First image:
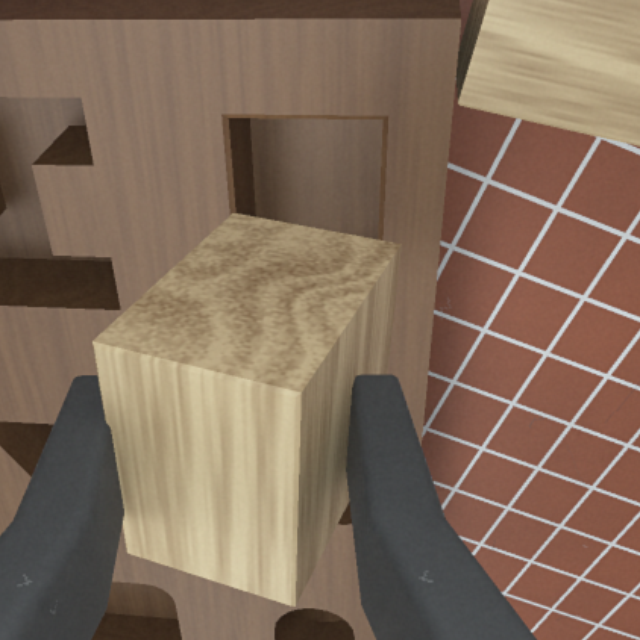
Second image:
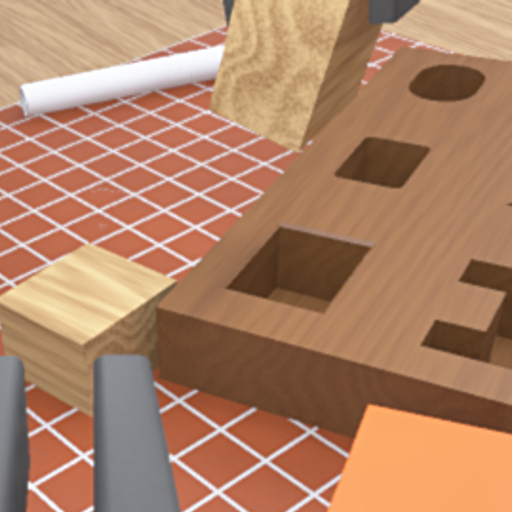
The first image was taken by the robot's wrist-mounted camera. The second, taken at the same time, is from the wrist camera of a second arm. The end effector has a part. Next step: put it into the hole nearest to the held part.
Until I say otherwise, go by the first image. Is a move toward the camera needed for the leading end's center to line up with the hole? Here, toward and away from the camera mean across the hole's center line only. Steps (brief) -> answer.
The first image: leading end at (312, 332), hole at (306, 218)
The second image: leading end at (283, 104), hole at (299, 264)
Let g be the gap along the axis, d the offset away from the first image's camera, and s the offset to the right in the first image
s ≈ 5.3 mm
In the first image it looks 15.4 mm out along the axis: 0.43 g + 0.9 d - 0.03 s = 15.4
In the second image it looks 37.8 mm out along the axis: 0.85 g + 0.44 d + 0.29 s = 37.8
Solving: g = 44.8 mm, d = -4.1 mm
Final answer: no
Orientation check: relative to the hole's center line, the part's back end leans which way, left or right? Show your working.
Leading end at (312, 332)
30 mm back along its center line: (225, 451)
If it were straight, that would be at (285, 463)
The difference has a component of 61.7 px left
At about 8.24 px/mm, that's 61.7 / 8.24 = 7.5 mm
Its back end leans asin(7.5 / 30) = 14° that way, so its leading end points right
Final answer: left
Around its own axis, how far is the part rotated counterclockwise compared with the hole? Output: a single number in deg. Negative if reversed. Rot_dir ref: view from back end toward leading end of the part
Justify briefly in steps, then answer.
Across its leading end, its midline runs from (240, 316) to (387, 348)
Matched to the hole, that would run from (240, 318) to (388, 345)
So it's rolled about 2° clockwise
Final answer: -2
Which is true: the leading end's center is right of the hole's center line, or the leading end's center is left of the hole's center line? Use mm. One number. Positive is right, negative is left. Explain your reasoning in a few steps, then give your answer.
Leading end at (312, 332), hole at (306, 218)
Gap along the axis ≈ 44.6 mm
Pushed straight in, it lands at (337, 206)
Its miss has a component of 27.9 px right
Scale that way ≈ 5.27 px/mm
Offset = 27.9 / 5.27 = 5.3 mm
Final answer: 5.3
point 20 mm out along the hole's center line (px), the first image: (293, 267)
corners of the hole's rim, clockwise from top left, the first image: (227, 119), (382, 121), (375, 305), (241, 300)
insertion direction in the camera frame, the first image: [0.13, -0.65, 0.75]
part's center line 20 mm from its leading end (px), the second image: (308, 26)
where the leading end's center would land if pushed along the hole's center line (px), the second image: (275, 264)
